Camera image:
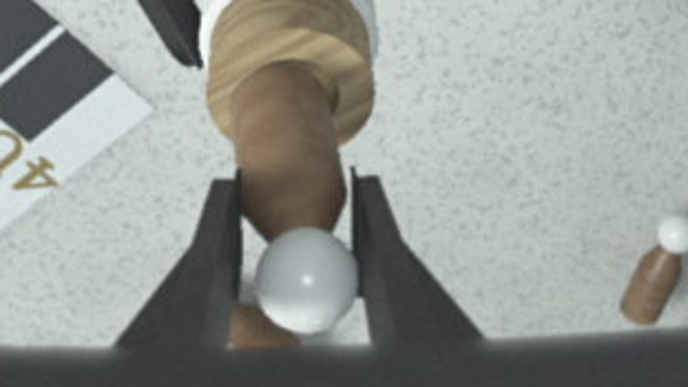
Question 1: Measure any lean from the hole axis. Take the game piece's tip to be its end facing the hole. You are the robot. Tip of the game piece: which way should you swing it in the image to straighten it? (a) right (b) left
a

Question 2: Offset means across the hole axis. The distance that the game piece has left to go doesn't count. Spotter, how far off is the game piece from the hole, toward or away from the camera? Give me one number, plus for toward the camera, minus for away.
+2 mm

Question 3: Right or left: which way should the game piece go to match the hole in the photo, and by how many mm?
Right, 2 mm

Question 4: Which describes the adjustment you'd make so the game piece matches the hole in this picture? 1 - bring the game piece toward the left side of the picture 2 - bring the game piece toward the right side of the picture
2

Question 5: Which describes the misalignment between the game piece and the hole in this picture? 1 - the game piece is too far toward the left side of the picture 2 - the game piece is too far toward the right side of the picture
1
